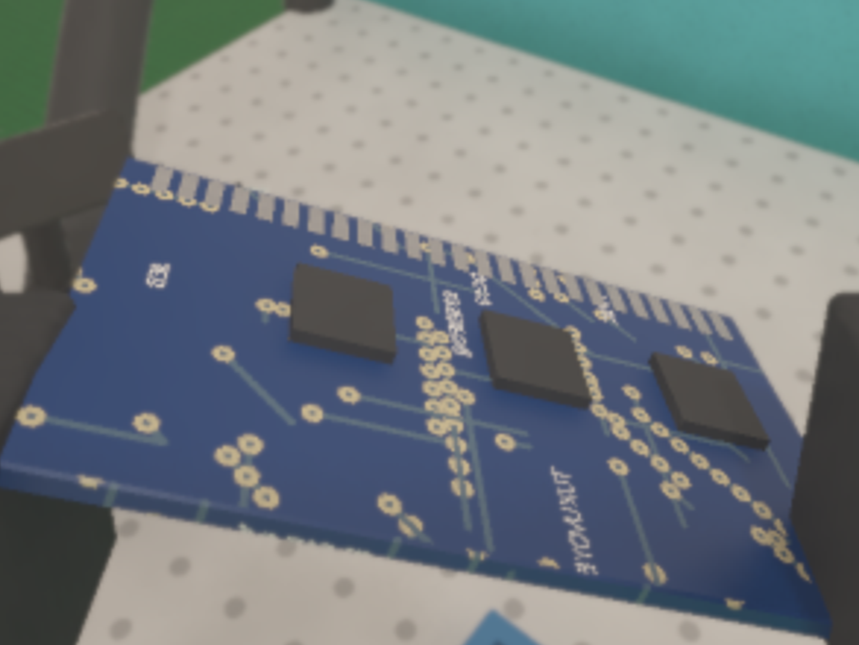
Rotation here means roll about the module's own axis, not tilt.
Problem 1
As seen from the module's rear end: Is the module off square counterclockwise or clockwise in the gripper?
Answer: Clockwise
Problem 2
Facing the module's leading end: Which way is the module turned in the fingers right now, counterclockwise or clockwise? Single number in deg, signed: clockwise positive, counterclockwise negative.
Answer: -21
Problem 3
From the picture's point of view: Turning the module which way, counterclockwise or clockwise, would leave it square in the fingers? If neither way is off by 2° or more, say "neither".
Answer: Counterclockwise
